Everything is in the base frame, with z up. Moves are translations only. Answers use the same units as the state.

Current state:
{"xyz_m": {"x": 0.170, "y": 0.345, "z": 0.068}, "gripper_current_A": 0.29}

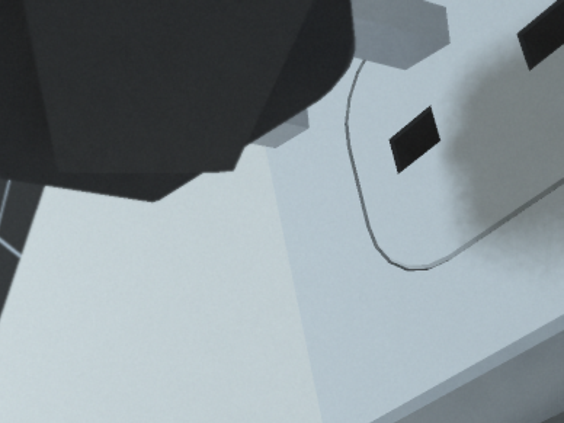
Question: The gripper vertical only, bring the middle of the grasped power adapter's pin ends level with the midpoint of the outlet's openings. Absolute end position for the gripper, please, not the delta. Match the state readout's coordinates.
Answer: {"x": 0.170, "y": 0.345, "z": 0.048}
